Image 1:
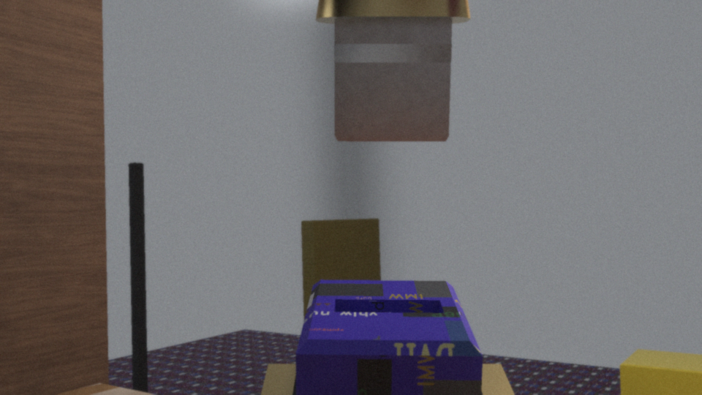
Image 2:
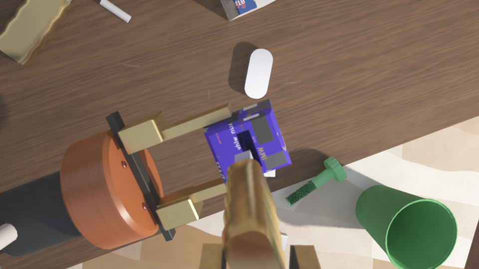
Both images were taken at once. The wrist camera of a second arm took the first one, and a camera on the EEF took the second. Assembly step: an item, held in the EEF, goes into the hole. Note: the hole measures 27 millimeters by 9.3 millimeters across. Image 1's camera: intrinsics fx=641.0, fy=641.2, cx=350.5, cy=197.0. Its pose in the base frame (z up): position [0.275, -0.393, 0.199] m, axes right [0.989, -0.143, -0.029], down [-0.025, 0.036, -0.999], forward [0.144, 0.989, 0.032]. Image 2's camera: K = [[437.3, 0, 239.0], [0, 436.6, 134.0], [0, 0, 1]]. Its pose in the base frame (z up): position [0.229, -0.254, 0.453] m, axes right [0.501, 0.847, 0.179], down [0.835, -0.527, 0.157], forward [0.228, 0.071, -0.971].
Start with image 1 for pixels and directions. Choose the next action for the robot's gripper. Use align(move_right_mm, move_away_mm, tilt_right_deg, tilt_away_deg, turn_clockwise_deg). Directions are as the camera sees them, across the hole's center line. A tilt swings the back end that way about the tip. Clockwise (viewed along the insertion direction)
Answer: align(-0.1, -0.1, 0, 0, 0)
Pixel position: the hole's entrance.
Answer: (388,305)
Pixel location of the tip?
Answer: (390,139)
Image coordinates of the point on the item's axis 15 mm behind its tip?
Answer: (391,76)
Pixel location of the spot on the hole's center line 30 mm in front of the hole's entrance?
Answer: (389,188)
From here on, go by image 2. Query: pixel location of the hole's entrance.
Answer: (249,150)
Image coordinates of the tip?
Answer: (250,172)
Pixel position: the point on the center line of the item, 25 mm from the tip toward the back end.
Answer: (251,189)
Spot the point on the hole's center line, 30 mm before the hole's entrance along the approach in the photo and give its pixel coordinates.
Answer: (249,165)
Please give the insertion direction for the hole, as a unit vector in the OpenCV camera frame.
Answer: [0.01, -0.27, 0.96]
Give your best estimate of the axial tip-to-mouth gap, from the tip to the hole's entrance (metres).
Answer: 0.042
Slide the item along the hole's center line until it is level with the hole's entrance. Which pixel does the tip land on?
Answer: (249,150)
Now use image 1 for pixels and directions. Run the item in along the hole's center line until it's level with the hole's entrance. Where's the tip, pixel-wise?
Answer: (388,305)
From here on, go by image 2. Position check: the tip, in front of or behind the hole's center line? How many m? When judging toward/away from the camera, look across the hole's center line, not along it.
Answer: 0.000 m
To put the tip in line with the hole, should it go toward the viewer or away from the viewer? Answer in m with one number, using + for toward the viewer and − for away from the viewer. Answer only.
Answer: 0.000
